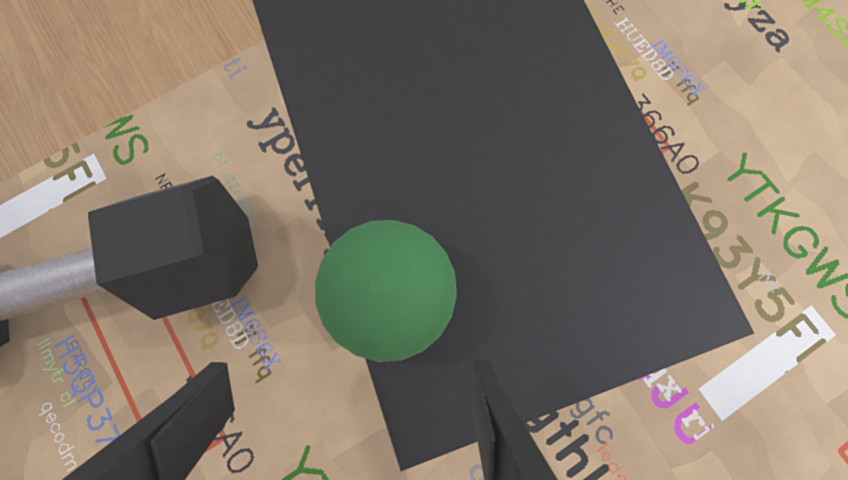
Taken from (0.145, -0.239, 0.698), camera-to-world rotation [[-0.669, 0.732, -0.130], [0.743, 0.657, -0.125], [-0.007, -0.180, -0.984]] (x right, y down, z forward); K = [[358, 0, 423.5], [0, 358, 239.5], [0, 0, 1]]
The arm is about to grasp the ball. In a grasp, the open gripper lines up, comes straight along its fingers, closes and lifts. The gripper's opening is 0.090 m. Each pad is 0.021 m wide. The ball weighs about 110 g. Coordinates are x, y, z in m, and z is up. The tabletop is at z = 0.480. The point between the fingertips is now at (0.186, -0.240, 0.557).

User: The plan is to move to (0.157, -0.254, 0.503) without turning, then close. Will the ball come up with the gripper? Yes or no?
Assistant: Yes

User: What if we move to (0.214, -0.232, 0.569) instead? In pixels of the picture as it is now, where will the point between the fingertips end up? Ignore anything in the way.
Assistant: (301, 479)

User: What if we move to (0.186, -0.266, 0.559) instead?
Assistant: (300, 338)

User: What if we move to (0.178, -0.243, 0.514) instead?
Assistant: (376, 349)
